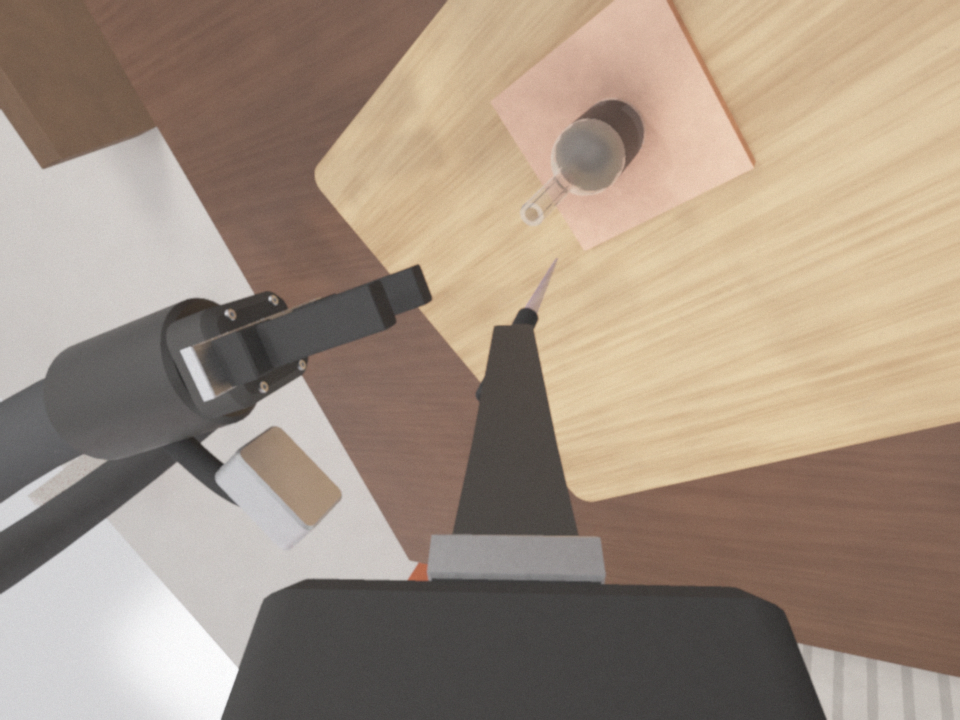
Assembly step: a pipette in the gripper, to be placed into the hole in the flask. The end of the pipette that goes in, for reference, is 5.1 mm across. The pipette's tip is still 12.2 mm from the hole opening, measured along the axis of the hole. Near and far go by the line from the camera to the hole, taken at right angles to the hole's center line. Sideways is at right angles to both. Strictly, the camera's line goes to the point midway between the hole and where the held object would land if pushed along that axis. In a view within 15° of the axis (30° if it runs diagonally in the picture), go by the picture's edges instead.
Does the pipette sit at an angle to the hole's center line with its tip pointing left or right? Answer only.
Left
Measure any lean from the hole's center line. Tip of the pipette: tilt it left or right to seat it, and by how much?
Right by 7°
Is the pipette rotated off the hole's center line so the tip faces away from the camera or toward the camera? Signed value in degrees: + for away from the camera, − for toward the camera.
-1
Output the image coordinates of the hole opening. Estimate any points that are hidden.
[531, 214]
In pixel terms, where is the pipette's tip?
[556, 258]
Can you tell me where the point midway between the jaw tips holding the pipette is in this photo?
[513, 349]
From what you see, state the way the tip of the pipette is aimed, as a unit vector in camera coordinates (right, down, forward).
[0.37, -0.64, 0.67]
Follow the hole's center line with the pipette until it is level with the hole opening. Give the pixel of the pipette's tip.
[567, 245]
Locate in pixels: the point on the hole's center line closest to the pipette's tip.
[519, 226]
